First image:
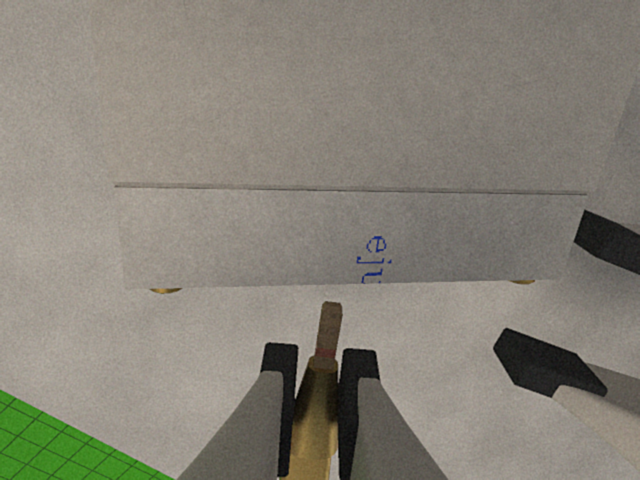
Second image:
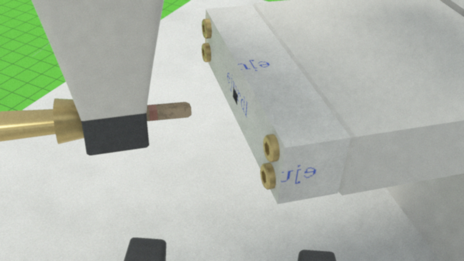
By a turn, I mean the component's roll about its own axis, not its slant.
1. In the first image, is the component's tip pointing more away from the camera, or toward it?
toward
